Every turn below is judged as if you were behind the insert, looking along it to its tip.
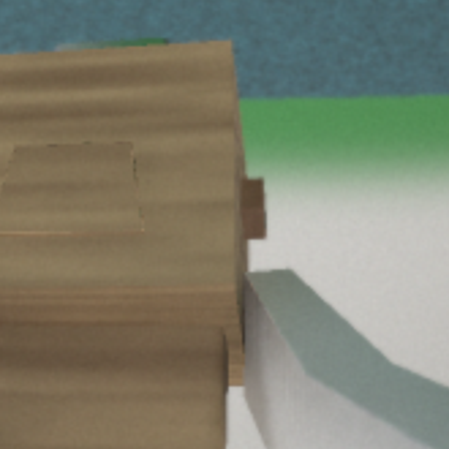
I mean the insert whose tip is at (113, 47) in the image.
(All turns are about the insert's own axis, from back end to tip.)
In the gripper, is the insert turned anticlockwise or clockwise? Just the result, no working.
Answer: Anticlockwise
